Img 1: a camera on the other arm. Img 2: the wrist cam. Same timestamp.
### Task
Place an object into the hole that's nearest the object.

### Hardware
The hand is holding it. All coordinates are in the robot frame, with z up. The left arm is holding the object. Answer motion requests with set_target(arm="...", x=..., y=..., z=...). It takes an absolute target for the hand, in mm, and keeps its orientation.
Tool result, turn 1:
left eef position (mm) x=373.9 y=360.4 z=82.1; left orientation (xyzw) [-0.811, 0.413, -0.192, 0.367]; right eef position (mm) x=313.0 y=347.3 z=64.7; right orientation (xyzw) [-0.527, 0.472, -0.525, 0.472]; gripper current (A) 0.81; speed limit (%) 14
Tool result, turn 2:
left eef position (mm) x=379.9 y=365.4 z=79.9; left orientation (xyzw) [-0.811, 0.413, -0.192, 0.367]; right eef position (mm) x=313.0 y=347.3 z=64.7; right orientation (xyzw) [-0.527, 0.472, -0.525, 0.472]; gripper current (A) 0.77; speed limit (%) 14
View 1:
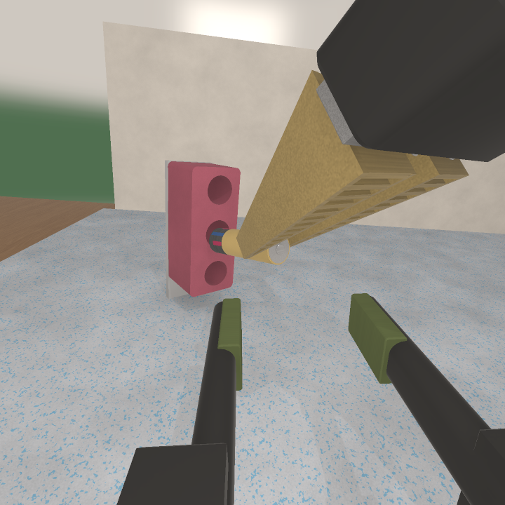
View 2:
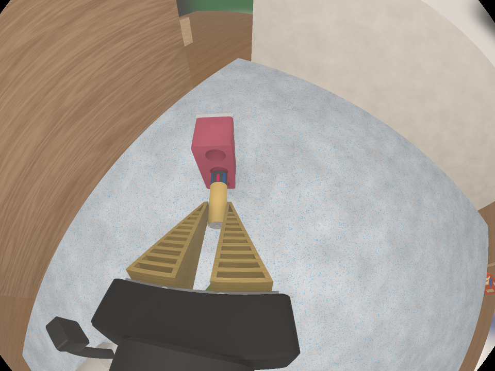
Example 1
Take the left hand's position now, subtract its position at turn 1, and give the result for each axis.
x=6.0 y=5.0 z=-2.2

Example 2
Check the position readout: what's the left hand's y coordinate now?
365.4 mm

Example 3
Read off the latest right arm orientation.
[-0.527, 0.472, -0.525, 0.472]
